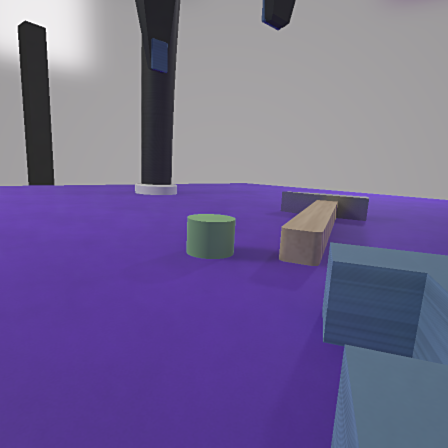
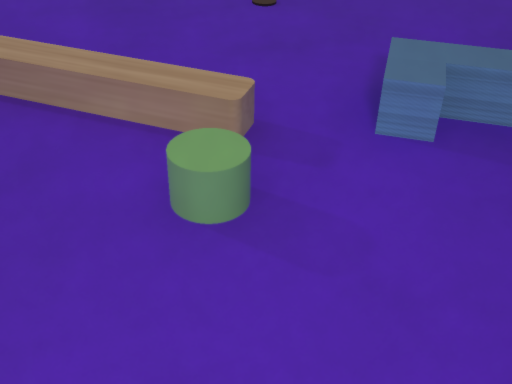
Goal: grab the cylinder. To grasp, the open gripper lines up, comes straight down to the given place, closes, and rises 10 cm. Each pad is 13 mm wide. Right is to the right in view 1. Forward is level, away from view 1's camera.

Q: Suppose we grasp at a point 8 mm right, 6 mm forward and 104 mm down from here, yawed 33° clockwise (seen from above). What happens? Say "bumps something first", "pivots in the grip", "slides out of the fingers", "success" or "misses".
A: misses
